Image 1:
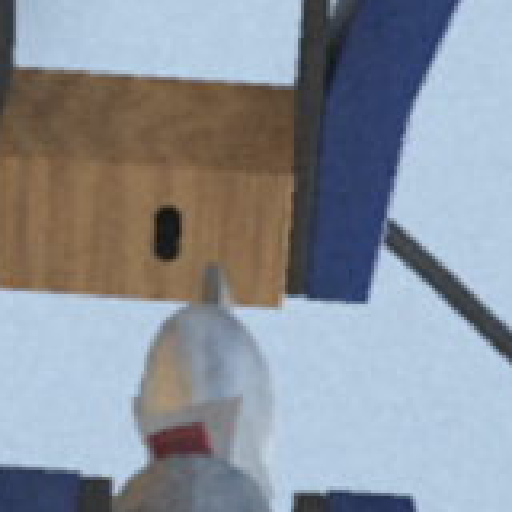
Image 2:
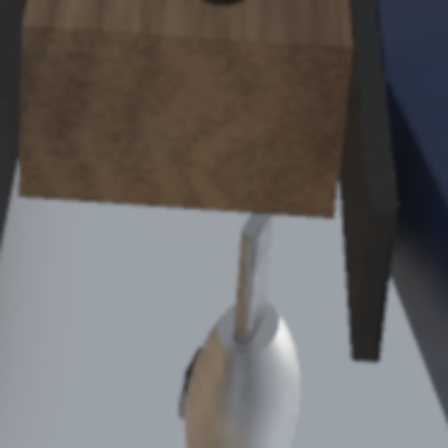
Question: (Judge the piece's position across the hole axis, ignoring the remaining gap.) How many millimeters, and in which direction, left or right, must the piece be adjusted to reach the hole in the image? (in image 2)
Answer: 4 mm, left
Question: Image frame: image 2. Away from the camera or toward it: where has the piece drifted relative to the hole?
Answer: Away from it
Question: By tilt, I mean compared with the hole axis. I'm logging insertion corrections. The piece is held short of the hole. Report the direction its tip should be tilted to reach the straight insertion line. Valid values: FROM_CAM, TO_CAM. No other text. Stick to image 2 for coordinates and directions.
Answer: TO_CAM
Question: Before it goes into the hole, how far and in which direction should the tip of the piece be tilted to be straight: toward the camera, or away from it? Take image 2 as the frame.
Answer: 5° toward the camera
